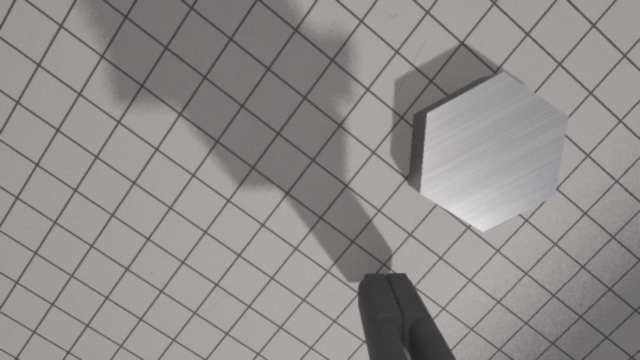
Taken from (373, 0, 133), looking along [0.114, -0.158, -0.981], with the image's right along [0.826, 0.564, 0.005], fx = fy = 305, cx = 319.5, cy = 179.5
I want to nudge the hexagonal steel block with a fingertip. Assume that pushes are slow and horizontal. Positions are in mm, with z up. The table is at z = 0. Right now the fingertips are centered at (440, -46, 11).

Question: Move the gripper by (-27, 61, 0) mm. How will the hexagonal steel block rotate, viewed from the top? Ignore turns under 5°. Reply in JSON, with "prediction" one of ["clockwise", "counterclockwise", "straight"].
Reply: {"prediction": "clockwise"}

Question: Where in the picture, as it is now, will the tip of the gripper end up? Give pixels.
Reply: (421, 144)

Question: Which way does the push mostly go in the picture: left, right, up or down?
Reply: up
